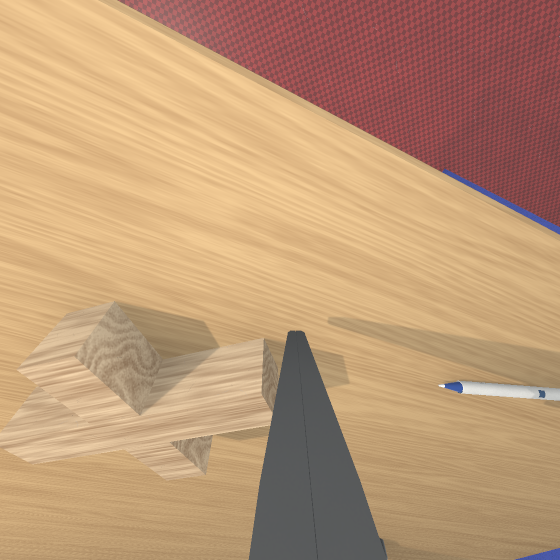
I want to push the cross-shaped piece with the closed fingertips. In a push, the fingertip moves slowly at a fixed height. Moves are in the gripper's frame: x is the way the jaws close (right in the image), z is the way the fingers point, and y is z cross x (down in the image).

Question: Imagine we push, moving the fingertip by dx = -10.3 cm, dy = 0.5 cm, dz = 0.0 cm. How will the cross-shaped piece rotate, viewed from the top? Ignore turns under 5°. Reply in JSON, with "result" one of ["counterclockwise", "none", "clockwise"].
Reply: {"result": "counterclockwise"}

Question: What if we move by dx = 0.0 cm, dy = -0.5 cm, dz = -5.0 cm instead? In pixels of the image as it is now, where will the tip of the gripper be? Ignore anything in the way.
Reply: (306, 444)

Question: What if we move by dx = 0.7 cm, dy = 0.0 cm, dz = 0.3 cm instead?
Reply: (310, 328)

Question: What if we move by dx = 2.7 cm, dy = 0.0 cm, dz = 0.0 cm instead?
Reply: (354, 333)

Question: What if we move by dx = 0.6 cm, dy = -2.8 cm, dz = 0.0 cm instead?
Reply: (314, 283)

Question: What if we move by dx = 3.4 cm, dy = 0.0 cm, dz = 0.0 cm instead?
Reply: (369, 333)

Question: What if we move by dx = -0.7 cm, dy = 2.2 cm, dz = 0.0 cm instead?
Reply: (279, 364)
